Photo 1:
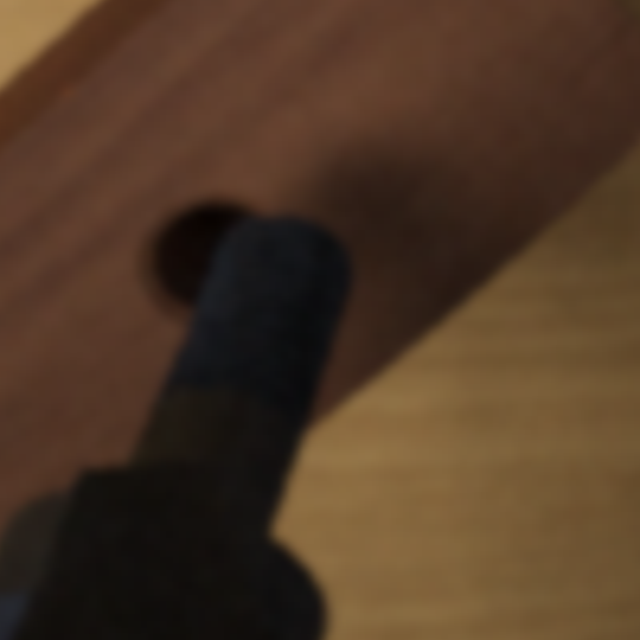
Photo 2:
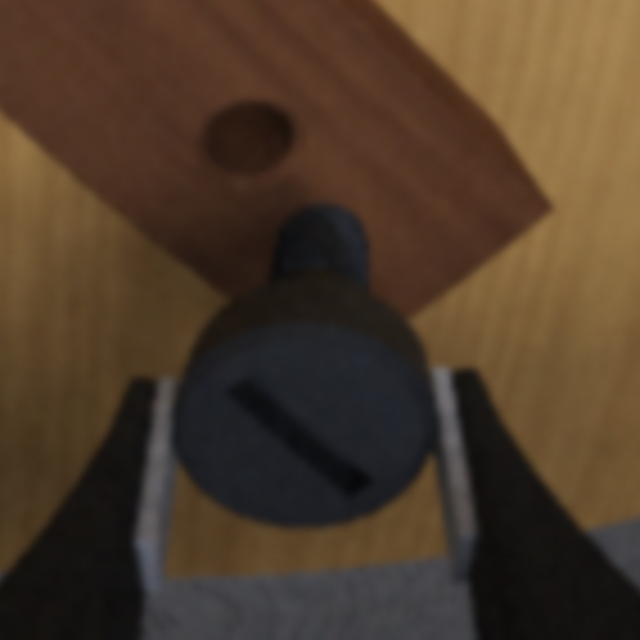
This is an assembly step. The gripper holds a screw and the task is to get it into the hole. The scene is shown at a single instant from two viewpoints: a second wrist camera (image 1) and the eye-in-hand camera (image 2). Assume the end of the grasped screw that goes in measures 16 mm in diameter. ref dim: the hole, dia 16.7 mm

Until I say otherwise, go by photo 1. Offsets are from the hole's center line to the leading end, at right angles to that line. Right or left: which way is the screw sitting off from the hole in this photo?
right
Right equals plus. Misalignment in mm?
8 mm
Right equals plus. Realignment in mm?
-8 mm
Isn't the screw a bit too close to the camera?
Yes
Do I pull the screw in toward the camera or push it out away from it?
Push it out away from the camera, 9 mm.
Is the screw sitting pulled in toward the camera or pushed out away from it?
Pulled in toward the camera, 9 mm.
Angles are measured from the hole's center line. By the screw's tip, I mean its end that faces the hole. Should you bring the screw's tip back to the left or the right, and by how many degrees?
The left, 18.4°
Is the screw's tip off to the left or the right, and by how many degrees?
The right, 18.4°
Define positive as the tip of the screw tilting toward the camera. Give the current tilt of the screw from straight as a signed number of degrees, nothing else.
11.8
